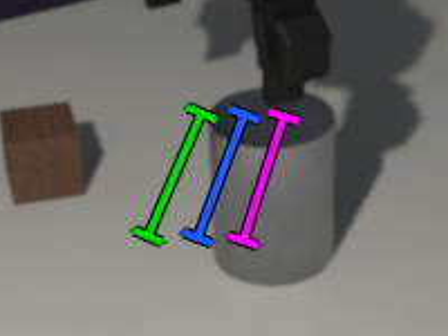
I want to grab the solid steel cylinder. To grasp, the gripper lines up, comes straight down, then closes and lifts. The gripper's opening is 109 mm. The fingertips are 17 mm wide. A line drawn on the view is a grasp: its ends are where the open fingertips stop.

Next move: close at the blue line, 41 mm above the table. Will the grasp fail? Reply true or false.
true
